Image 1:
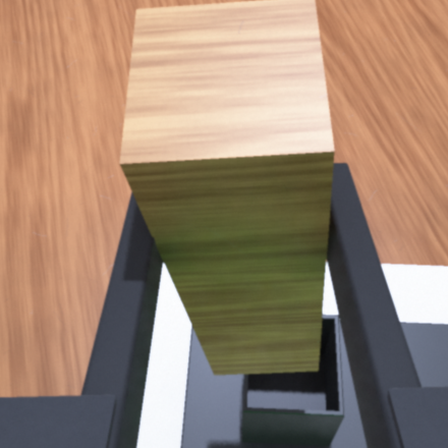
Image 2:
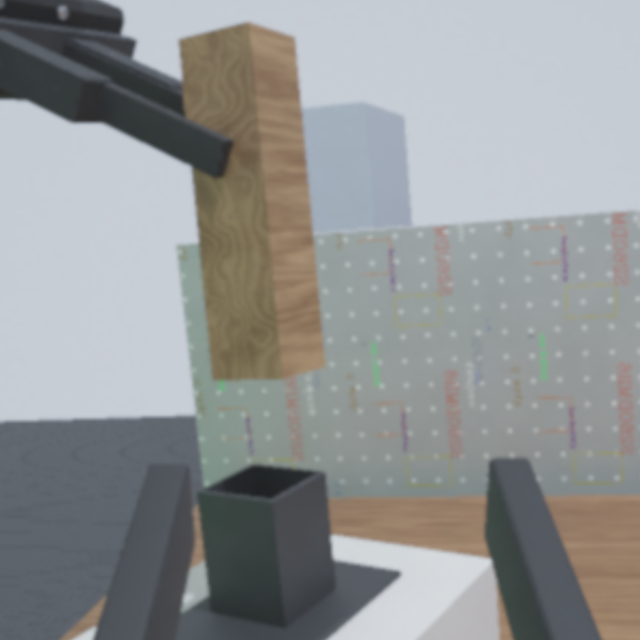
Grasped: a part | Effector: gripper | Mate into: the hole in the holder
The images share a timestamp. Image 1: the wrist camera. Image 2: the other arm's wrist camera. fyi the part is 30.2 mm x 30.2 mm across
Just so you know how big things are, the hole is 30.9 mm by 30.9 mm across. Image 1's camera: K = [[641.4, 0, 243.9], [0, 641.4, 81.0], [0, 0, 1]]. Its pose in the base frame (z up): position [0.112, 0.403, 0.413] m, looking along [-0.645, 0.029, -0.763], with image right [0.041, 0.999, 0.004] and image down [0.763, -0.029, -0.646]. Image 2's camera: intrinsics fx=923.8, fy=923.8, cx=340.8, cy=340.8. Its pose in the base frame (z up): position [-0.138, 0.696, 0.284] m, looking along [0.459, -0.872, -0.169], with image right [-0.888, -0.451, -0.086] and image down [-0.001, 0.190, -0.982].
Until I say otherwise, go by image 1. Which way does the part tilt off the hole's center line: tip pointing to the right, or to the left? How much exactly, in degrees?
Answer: Right, 4°
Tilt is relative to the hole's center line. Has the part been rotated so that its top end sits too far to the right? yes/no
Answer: no
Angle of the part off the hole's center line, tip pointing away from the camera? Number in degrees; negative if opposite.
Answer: +3
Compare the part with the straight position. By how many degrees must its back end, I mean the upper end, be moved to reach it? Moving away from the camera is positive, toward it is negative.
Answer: +3°
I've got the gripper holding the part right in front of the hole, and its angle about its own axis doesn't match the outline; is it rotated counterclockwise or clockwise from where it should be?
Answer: It's rotated 4° counterclockwise from where it should be.
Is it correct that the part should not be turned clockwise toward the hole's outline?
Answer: No
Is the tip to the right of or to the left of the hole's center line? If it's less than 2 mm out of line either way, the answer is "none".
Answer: Left
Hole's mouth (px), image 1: [292, 360]
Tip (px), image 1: [263, 320]
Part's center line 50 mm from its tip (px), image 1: [253, 255]
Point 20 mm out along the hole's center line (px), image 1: [296, 341]
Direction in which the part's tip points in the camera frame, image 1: [0.07, 0.61, 0.79]
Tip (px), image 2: [270, 373]
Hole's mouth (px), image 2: [261, 480]
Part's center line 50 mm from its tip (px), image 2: [256, 238]
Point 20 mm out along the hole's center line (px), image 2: [256, 428]
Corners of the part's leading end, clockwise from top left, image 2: [212, 380], [258, 369], [325, 367], [283, 379]
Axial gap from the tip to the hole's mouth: 38 mm
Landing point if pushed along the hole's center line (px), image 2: [279, 471]
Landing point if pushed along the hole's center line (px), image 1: [260, 359]
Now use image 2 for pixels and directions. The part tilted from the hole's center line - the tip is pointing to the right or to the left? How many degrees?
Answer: 0°
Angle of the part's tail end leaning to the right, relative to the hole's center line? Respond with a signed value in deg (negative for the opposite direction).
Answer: 0
